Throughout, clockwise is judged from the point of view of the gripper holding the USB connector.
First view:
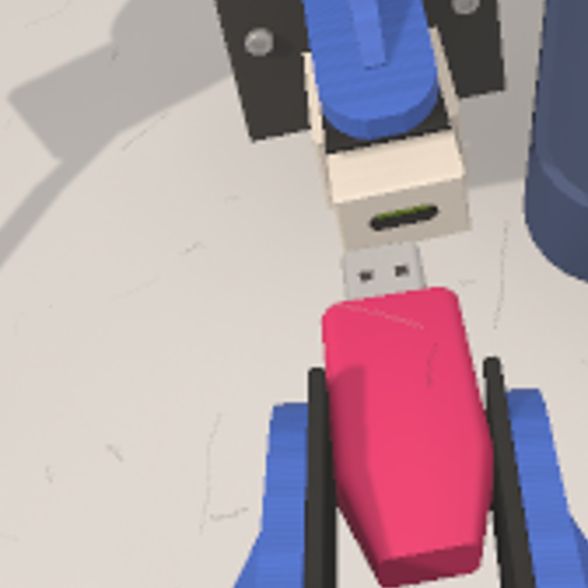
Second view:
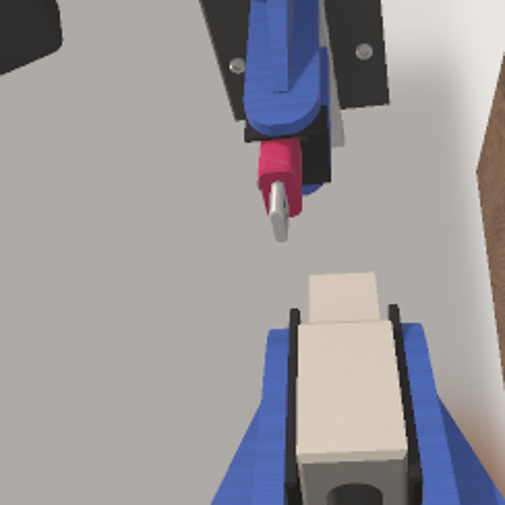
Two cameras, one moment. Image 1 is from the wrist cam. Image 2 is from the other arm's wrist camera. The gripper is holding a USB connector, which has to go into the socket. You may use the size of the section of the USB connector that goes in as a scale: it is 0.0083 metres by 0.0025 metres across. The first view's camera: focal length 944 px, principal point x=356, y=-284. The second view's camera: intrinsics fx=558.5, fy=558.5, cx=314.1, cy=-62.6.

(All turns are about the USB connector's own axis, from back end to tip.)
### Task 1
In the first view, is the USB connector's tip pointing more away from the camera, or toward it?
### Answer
away

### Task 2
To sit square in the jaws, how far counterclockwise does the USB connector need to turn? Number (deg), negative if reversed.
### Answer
0.0
